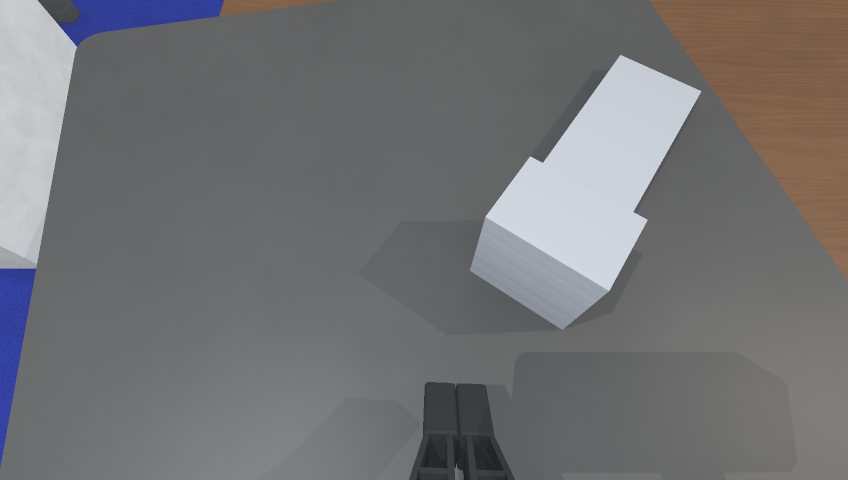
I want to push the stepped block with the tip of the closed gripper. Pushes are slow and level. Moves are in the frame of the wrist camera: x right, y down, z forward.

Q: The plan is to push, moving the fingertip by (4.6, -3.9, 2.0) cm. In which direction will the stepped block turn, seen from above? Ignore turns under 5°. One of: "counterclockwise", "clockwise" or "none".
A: counterclockwise

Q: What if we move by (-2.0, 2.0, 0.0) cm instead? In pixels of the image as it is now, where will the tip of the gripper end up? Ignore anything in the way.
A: (386, 468)

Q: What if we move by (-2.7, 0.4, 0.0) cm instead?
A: (363, 413)

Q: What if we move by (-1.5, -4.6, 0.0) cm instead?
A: (401, 242)

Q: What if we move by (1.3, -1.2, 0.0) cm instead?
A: (497, 358)
